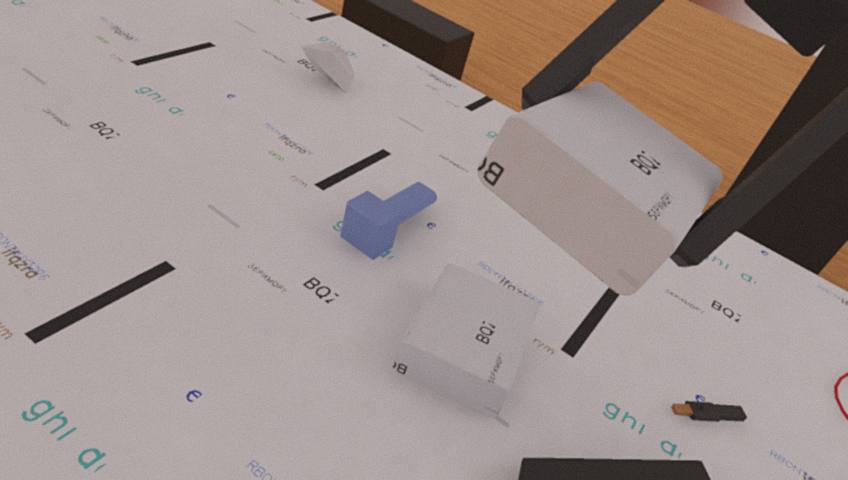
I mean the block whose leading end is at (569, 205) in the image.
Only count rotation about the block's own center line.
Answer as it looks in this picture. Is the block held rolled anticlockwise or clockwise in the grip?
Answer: anticlockwise

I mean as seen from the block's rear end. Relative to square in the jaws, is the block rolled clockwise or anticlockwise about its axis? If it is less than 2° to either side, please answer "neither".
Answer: clockwise

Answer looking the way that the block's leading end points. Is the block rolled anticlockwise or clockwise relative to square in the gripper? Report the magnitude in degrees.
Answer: clockwise, 8°
